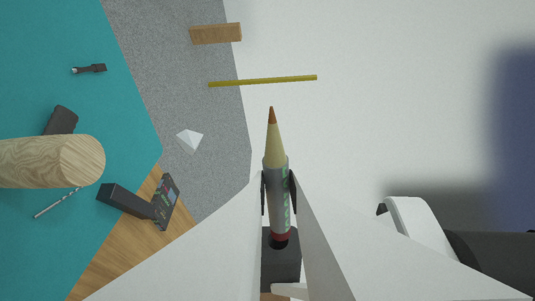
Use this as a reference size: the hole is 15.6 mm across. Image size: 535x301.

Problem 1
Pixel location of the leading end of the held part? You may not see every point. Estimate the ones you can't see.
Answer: (280, 232)
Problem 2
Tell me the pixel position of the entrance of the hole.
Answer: (278, 239)
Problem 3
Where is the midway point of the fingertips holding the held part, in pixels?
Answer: (276, 180)
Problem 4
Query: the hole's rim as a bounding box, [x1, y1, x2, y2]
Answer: [267, 230, 288, 249]
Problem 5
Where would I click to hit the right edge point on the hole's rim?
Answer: (288, 239)
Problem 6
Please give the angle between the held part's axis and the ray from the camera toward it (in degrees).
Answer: 32.5 degrees
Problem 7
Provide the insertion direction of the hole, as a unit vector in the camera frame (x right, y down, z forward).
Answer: [0.04, 0.79, 0.61]
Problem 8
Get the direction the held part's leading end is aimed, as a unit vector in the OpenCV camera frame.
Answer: [0.07, 0.79, 0.61]
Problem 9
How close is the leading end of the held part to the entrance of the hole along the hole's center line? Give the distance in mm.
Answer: 10 mm
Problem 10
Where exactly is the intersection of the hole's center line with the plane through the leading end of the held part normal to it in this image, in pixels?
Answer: (277, 231)
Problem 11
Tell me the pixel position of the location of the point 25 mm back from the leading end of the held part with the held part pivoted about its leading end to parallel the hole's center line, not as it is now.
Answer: (280, 210)
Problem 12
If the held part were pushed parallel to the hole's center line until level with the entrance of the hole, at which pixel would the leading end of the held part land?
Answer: (280, 240)
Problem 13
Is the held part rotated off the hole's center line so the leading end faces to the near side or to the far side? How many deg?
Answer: Near side, 0.1 degrees
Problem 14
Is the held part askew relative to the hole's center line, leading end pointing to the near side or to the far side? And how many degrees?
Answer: Near side, 0.1 degrees
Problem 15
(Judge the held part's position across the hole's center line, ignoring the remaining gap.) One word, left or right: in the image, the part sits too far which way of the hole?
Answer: right
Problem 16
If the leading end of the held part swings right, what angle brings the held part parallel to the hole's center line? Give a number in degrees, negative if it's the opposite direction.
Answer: -2.0
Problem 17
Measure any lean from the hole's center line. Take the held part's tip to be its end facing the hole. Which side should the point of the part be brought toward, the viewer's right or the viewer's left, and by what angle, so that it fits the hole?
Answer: The viewer's left, 2.0°
